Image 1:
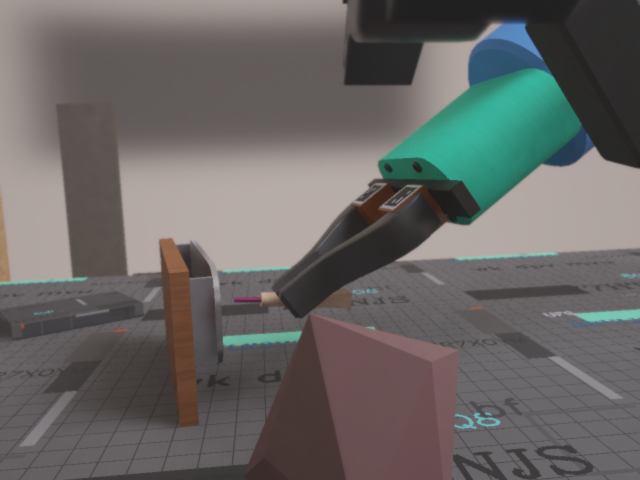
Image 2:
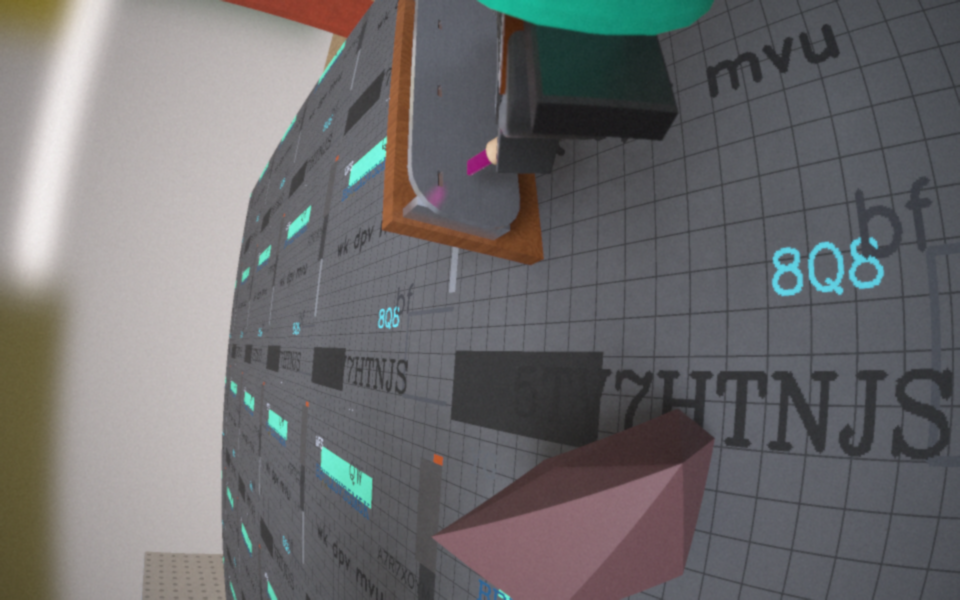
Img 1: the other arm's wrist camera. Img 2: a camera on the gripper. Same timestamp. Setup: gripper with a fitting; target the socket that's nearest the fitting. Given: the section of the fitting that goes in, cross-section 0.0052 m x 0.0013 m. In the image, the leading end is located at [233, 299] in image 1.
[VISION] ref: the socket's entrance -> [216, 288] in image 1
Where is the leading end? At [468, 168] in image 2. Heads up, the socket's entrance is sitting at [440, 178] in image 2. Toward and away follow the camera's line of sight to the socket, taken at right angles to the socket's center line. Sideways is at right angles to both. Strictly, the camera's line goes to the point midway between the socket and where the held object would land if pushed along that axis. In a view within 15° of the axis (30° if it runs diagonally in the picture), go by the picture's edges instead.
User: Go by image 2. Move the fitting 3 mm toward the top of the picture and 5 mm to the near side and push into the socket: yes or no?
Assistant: No. Tilt the fitting's tail end 6° toward the top of the picture, pivoting on its leading end. Then make that move, and slide it straight in.
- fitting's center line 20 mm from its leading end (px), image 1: [280, 299]
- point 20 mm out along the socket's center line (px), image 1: [264, 284]
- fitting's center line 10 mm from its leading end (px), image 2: [490, 154]
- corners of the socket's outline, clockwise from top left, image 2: [437, 169], [442, 171], [443, 187], [437, 185]
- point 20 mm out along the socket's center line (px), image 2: [478, 145]
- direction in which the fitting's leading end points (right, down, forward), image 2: [-0.64, 0.19, 0.74]
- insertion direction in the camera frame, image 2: [-0.58, 0.26, 0.77]
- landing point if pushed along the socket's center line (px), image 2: [456, 178]
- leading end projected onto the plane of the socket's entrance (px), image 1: [216, 301]
